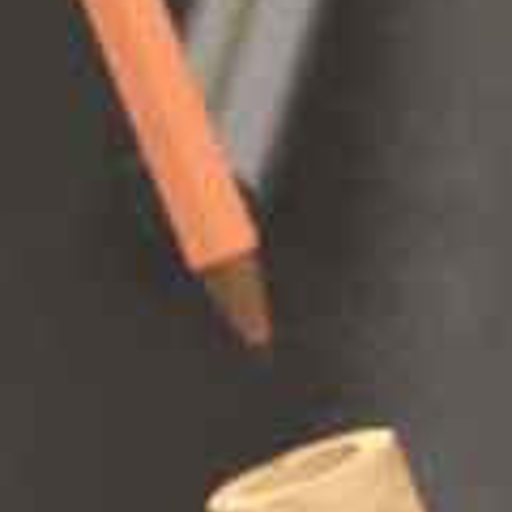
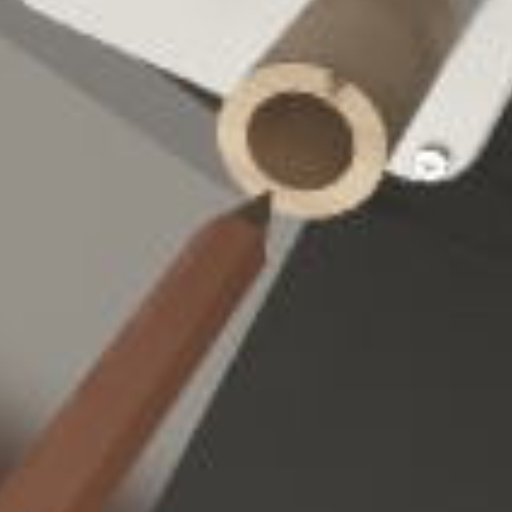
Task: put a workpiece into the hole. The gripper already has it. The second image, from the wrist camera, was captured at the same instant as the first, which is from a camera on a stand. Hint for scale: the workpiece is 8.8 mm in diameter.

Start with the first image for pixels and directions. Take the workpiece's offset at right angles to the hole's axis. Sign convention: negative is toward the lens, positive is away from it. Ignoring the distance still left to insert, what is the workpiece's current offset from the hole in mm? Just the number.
-1.2
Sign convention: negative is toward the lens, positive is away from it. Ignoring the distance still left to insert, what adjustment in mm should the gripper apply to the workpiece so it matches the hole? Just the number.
1.2
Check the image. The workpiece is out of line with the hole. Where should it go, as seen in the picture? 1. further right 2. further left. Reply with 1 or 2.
2
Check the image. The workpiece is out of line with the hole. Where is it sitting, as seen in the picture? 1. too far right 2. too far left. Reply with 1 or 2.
1
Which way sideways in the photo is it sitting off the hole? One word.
right
